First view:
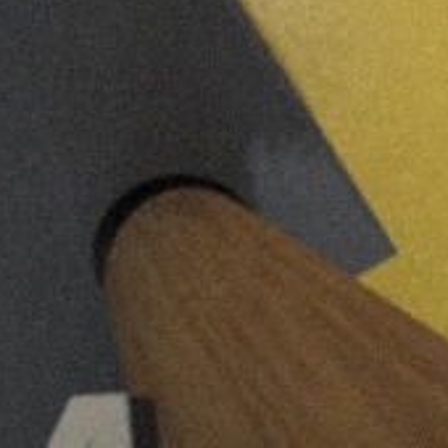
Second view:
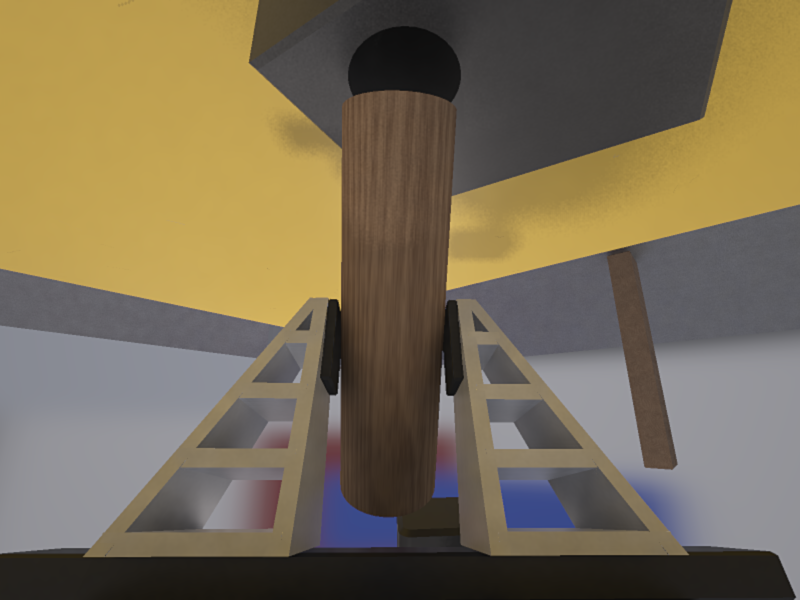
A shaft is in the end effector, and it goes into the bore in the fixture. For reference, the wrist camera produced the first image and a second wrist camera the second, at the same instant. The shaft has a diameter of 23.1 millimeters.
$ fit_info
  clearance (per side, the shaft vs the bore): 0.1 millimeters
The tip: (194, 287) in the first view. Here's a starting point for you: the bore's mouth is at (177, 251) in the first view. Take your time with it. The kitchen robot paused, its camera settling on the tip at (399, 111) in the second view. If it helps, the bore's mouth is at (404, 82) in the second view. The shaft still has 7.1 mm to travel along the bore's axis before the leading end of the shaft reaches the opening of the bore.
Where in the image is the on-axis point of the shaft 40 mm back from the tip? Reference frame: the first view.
(294, 423)

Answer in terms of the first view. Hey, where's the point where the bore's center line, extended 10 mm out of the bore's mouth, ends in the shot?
(190, 309)

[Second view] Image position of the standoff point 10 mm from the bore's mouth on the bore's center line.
(404, 121)

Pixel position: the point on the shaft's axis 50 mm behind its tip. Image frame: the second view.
(392, 347)

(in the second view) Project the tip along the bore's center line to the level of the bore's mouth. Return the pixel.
(399, 84)

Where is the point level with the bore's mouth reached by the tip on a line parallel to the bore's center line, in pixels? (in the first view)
(184, 247)

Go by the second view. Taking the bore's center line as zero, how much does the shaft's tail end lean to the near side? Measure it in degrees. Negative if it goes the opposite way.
-28

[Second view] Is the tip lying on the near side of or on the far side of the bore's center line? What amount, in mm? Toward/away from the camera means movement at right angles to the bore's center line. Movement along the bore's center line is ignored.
Far side, 0.5 mm

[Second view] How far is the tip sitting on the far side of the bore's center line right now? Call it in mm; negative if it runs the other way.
0.5

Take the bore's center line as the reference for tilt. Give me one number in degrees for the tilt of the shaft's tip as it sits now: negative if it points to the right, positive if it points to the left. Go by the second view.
-2°
